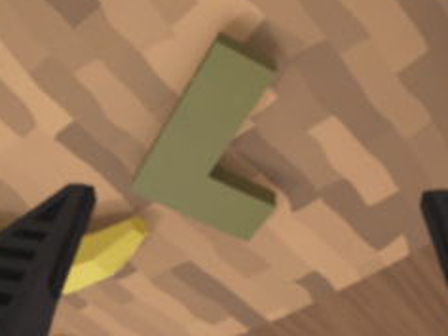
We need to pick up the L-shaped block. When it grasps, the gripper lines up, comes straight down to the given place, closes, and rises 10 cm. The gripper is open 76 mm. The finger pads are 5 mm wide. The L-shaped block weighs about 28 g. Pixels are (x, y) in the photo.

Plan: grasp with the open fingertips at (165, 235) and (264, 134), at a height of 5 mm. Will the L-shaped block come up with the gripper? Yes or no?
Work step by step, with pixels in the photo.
Way in: clear.
The fingers overlap it by 5 mm from their tips.
Width at the pads: 26 mm
Once gripped, the pads press on it about 10° from head-on.
Weight: about 28 g
Center of mass: (207, 153), 23 mm horizontally from the middle of where it's gripped
The pads can hold that.
Answer: Yes
